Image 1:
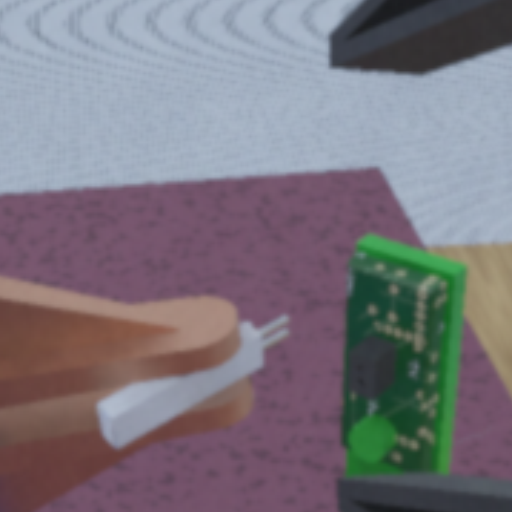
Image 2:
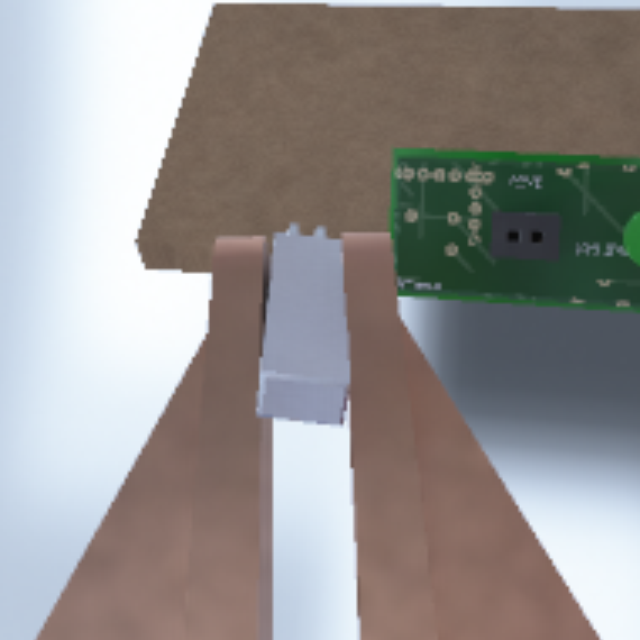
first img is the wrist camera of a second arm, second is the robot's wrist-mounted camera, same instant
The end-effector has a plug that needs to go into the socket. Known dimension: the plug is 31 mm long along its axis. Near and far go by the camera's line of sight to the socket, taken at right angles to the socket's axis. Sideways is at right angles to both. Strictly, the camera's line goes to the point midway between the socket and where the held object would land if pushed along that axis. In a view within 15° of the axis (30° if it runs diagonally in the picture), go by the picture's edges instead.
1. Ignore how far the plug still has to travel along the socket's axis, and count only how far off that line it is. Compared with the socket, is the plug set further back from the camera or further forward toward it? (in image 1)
Further forward
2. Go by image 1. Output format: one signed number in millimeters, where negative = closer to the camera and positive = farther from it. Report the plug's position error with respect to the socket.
-16.1
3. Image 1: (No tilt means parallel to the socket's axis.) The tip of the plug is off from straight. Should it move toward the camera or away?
away
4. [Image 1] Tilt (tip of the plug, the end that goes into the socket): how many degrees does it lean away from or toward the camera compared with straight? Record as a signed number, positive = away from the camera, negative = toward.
-20.6°
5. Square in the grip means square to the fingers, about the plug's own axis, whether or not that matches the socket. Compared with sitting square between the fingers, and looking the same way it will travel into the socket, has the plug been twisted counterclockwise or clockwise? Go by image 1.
clockwise
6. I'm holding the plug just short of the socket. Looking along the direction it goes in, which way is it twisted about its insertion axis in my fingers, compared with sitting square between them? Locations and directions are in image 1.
Clockwise
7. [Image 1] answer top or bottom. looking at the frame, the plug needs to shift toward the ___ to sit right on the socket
bottom
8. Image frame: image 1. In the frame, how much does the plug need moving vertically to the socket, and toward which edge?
13.0 mm, toward the bottom edge
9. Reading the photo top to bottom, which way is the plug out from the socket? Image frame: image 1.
Toward the top
